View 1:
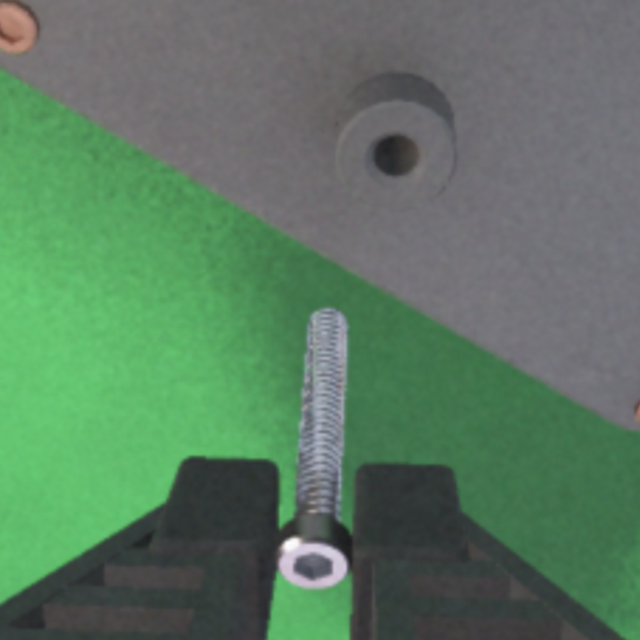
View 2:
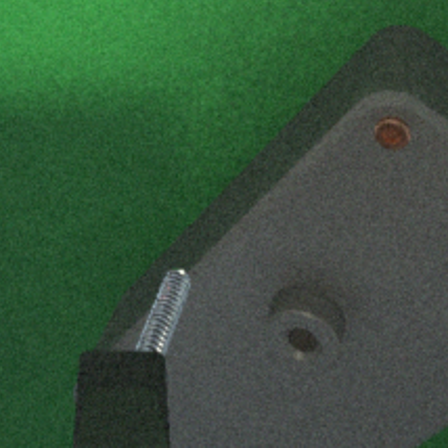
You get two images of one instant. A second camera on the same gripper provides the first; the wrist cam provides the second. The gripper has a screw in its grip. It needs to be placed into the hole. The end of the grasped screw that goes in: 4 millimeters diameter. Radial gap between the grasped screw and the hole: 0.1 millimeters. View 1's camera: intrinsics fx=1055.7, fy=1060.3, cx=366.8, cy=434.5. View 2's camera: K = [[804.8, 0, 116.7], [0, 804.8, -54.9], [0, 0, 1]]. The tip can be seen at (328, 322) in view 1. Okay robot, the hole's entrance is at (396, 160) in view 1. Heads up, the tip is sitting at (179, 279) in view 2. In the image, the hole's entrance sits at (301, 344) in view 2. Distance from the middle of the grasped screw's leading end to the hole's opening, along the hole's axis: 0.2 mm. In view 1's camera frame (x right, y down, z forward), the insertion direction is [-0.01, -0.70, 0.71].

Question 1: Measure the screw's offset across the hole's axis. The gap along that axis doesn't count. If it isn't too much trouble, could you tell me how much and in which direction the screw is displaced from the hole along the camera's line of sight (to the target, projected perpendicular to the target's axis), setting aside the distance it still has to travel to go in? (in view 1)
18 mm away from the camera

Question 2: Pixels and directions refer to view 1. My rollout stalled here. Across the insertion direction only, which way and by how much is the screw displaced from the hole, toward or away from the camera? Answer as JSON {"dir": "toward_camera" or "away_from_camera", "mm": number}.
{"dir": "away_from_camera", "mm": 18}

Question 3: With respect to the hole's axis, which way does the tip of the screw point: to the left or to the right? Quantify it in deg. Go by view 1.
right, 1 deg

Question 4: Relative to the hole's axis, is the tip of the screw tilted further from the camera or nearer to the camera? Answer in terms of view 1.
further

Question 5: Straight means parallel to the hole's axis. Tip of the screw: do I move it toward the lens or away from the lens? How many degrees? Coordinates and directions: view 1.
Toward the lens, 2°

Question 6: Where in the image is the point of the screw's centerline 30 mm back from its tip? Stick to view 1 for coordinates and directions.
(314, 542)

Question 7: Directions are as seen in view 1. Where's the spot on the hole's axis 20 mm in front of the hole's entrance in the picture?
(403, 295)

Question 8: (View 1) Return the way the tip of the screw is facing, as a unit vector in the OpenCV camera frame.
[0.01, -0.67, 0.74]

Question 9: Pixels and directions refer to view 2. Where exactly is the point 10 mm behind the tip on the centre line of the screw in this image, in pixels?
(160, 326)

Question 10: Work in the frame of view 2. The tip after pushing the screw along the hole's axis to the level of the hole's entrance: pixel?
(179, 278)

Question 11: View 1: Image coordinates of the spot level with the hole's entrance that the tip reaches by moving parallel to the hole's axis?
(328, 321)
